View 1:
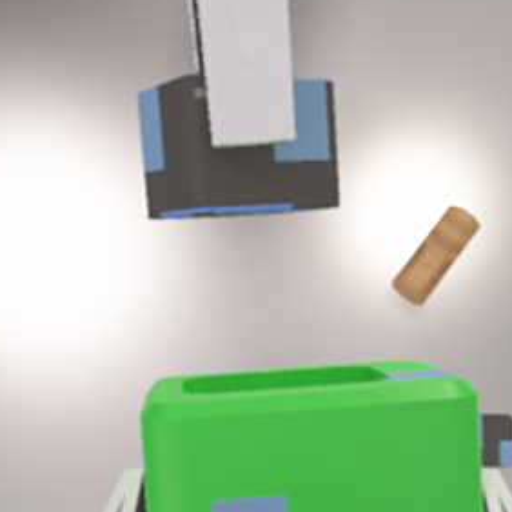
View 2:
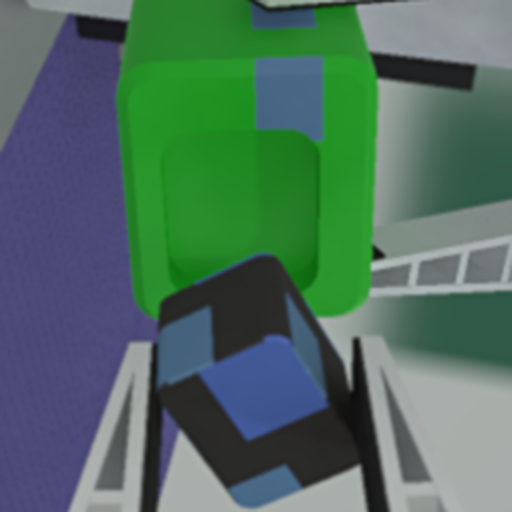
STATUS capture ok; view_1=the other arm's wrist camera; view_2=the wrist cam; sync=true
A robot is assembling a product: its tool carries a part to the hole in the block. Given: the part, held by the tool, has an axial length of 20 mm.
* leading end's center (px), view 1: [244, 214]
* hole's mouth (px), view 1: [282, 378]
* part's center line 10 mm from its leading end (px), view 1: [239, 151]
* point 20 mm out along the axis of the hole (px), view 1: [275, 258]
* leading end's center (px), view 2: [253, 337]
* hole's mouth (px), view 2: [241, 217]
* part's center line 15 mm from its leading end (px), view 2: [260, 403]
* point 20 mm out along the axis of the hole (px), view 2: [244, 284]
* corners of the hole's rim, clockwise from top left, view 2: [158, 132], [320, 127], [318, 295], [170, 299]
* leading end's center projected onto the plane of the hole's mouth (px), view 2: [249, 240]
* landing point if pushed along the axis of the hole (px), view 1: [255, 381]
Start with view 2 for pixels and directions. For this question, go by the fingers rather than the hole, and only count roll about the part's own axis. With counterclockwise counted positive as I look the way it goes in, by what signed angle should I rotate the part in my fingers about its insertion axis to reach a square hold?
-27°
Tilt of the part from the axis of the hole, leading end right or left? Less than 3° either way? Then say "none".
none
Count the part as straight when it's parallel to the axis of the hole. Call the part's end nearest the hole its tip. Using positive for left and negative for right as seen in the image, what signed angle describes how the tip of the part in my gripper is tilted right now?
2°
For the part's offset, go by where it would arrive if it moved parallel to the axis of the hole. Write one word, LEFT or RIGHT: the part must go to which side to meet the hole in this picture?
LEFT
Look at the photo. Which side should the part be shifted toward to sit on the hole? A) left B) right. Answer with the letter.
A
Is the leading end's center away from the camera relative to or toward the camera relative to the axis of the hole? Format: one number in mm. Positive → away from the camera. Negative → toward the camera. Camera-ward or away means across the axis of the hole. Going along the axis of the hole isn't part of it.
5
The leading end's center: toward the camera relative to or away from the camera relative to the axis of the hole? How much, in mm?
5 mm away
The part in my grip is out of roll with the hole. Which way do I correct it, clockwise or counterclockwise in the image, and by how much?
Clockwise, by 27°.
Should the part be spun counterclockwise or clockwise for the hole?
Clockwise
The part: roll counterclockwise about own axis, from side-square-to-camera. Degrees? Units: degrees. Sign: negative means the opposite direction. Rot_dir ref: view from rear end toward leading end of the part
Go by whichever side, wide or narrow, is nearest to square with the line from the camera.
23
